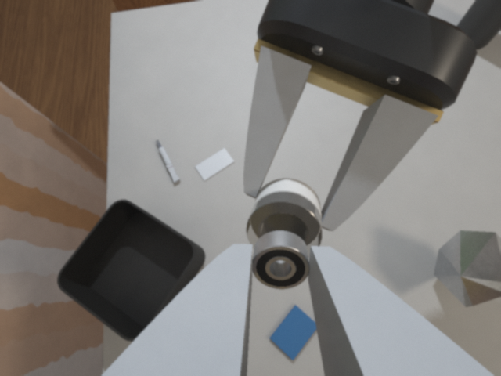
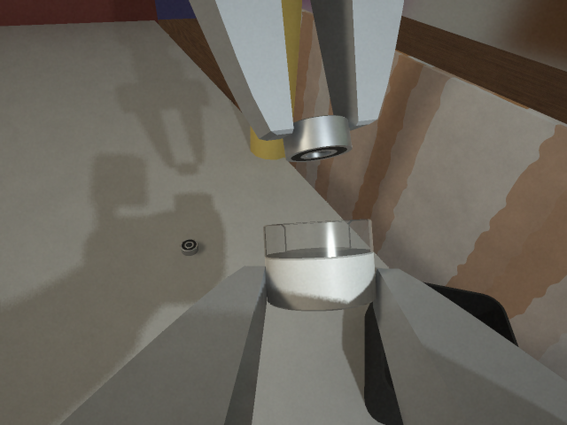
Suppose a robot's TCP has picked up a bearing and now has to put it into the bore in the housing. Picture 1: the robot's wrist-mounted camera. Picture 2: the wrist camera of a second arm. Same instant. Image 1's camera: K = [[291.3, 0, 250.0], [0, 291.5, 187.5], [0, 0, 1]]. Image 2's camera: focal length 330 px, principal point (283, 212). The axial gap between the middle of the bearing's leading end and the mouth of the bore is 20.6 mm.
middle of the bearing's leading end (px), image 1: (280, 252)
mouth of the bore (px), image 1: (283, 234)
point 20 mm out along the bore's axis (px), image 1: (278, 264)
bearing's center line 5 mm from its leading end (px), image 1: (280, 261)
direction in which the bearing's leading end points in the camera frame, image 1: [0.09, -0.46, 0.88]
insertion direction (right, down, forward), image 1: [0.18, -0.45, 0.88]
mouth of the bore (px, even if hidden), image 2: (316, 222)
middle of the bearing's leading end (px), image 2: (318, 154)
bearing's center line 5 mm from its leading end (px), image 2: (316, 138)
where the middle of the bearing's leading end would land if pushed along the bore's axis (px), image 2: (323, 221)
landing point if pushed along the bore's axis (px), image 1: (284, 222)
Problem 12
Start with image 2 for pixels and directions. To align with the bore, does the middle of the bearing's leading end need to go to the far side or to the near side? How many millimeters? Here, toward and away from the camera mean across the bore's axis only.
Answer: 6.1 mm to the far side
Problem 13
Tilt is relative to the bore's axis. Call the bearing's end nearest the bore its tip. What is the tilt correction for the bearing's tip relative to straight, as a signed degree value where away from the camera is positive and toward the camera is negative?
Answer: -2°
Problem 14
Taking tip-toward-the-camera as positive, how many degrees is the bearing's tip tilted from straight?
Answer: -2 degrees
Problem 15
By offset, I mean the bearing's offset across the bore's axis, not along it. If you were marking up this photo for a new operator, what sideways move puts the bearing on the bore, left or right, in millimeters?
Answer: Left, 2.1 mm
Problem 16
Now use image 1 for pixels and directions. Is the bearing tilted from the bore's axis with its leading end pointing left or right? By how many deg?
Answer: 5 degrees left
